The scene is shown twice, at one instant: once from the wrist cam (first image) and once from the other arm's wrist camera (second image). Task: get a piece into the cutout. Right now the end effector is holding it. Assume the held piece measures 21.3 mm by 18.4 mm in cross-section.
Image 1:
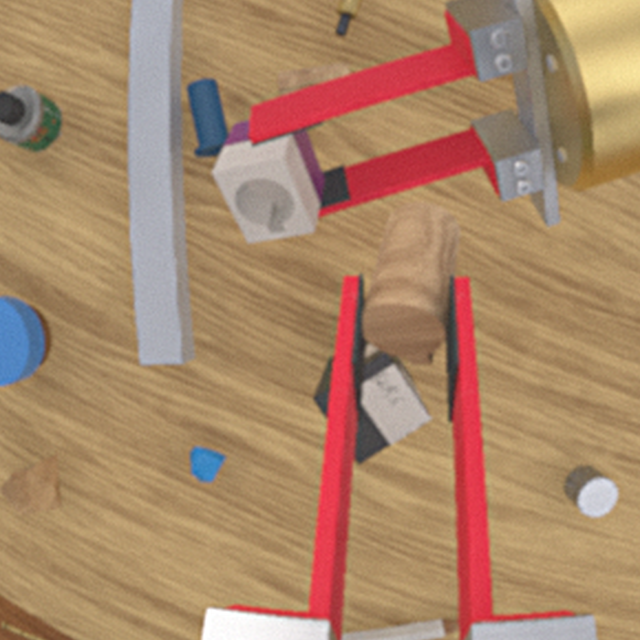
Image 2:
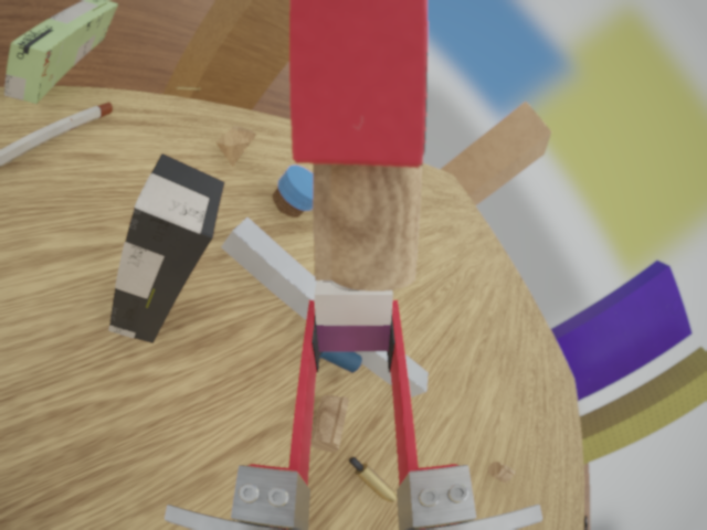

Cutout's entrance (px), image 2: [353, 279]
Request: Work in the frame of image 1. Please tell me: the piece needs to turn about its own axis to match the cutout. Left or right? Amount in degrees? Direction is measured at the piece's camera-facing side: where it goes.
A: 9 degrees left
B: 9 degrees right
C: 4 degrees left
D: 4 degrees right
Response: B
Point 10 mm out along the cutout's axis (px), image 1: [258, 224]
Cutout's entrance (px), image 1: [264, 203]
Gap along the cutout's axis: 29.9 mm
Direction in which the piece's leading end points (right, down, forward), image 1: [0.17, -0.63, 0.76]
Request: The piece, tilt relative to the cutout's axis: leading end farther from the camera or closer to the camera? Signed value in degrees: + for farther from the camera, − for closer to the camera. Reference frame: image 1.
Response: -3
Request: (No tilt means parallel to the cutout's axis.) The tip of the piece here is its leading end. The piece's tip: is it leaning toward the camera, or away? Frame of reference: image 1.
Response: toward
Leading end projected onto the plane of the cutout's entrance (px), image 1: [422, 162]
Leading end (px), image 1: [423, 230]
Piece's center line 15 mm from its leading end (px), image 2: [374, 203]
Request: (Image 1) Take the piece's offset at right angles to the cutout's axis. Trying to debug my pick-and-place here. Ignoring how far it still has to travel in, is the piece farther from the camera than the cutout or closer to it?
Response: Closer
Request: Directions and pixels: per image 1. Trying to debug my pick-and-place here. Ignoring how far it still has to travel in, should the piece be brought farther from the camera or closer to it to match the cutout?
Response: Farther
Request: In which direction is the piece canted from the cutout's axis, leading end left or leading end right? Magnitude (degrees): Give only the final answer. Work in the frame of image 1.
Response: 8 degrees right
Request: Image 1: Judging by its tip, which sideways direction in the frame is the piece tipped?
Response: Right
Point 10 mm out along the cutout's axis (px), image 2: [353, 256]
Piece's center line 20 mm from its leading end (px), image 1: [411, 289]
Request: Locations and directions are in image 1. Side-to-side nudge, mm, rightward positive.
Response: -44.4 mm
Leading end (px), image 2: [372, 274]
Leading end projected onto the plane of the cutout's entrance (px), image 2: [368, 372]
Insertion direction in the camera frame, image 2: [0.00, 0.89, 0.45]
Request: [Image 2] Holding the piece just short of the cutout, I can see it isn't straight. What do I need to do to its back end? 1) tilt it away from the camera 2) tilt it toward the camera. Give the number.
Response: 2
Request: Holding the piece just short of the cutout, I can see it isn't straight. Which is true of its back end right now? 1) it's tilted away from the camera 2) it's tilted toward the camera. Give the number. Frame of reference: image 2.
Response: 1
